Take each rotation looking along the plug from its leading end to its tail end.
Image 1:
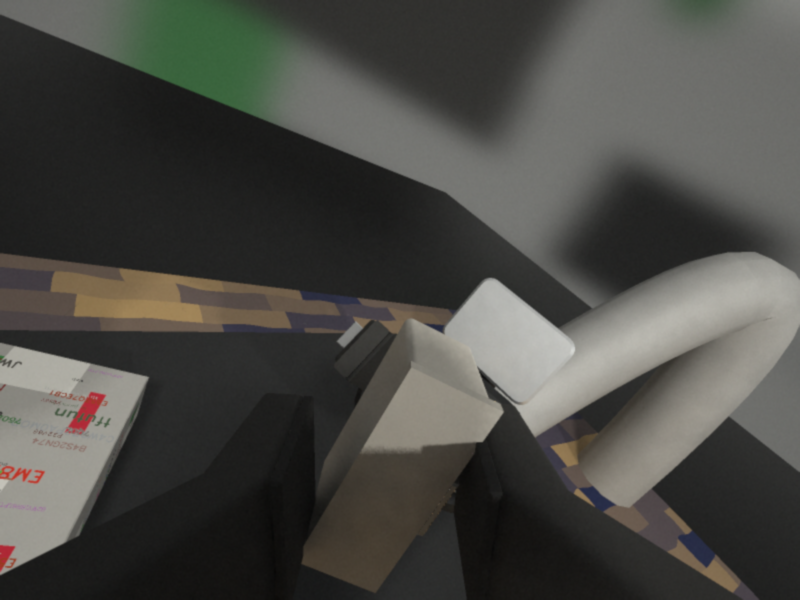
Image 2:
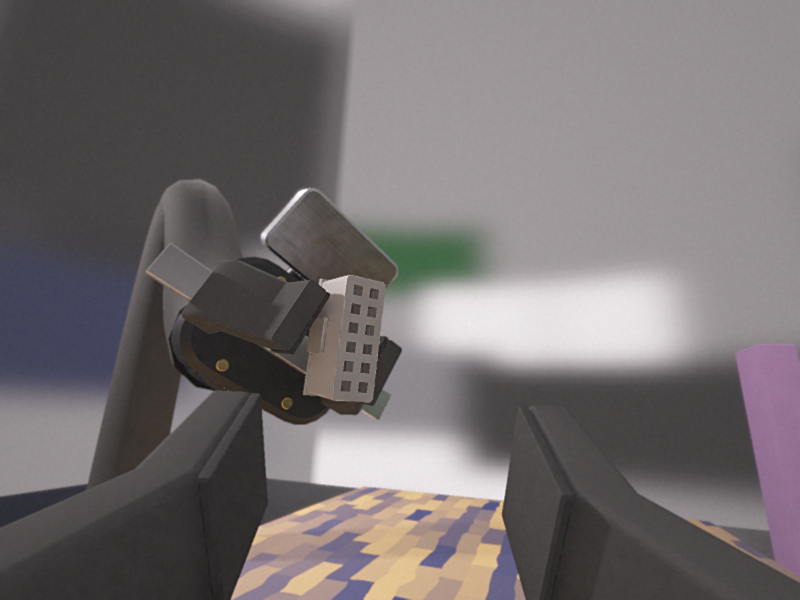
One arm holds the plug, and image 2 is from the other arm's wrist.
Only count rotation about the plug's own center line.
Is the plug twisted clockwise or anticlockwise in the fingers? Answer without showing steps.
anticlockwise
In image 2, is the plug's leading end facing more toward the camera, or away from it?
toward
